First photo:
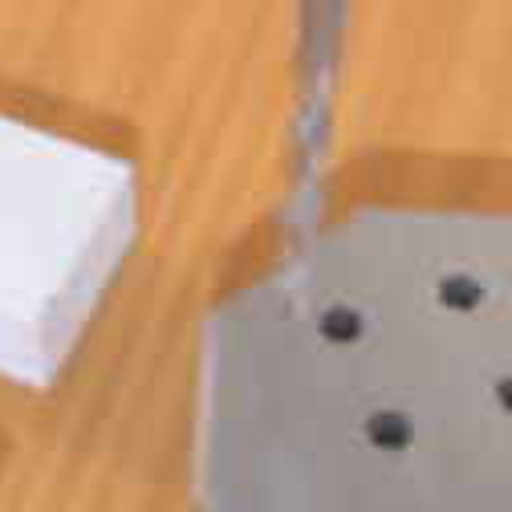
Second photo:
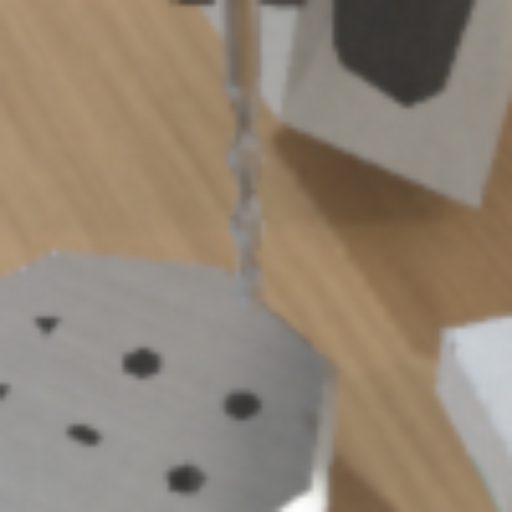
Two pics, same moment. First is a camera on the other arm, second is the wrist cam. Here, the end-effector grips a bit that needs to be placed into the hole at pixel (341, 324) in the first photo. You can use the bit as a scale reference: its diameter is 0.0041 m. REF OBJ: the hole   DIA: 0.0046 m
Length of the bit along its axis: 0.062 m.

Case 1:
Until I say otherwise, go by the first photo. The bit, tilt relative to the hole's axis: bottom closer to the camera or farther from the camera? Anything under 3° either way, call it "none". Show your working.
If it were straight, the bit would be seen about 39° from end-on
It's seen about 38° from end-on
Its top leans 39 - 38 = 1° closer to the camera, so its bottom points farther from the camera
=> none
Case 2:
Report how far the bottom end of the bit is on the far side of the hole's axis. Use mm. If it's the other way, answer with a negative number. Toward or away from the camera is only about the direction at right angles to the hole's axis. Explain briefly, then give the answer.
The first photo: bottom at [289, 310], hole at [341, 324]
The second photo: bottom at [247, 302], hole at [241, 405]
Let g be the gap along the axis, d the offset away from the first photo's camera, and s the offset to the right in the first photo
s ≈ -5.2 mm
In the first photo it looks 0.9 mm out along the axis: 0.62 g + 0.79 d + 0.01 s = 0.9
In the second photo it looks 12.1 mm out along the axis: 0.67 g - 0.57 d - 0.46 s = 12.1
Solving: g = 9.3 mm, d = -6.1 mm
=> -6.1
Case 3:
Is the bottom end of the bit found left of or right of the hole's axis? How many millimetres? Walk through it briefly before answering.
Bottom at [289, 310], hole at [341, 324]
Gap along the axis ≈ 9.3 mm
Pushed straight in, it lands at [287, 369]
Its miss has a component of 51.1 px left
Scale that way ≈ 9.79 px/mm
Offset = 51.1 / 9.79 = 5.2 mm
=> 5.2 mm left
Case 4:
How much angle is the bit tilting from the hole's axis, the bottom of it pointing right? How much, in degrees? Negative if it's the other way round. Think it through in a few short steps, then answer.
Bottom at [289, 310]
30 mm back along its center line: [312, 90]
If it were straight, that would be at [300, 84]
The difference has a component of 13.2 px right
At about 11.73 px/mm, that's 13.2 / 11.73 = 1.1 mm
Its top leans asin(1.1 / 30) = 2° that way, so its bottom points left
=> -2
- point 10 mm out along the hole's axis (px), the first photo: [346, 260]
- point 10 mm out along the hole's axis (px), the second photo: [243, 346]
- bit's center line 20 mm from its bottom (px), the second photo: [244, 175]
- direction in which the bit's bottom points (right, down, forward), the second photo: [0.02, 0.68, 0.73]
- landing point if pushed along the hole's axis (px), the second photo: [245, 356]
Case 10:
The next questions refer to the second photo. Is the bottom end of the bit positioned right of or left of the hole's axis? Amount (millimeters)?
0.3 mm right
